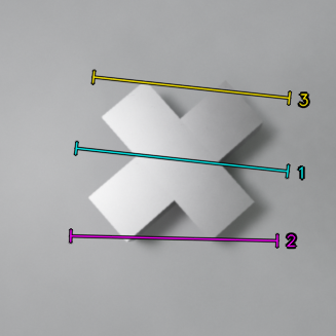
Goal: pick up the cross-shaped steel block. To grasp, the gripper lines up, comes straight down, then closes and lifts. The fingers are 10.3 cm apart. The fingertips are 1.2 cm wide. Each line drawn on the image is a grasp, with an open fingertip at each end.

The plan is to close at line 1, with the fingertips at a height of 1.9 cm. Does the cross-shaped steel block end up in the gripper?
Yes
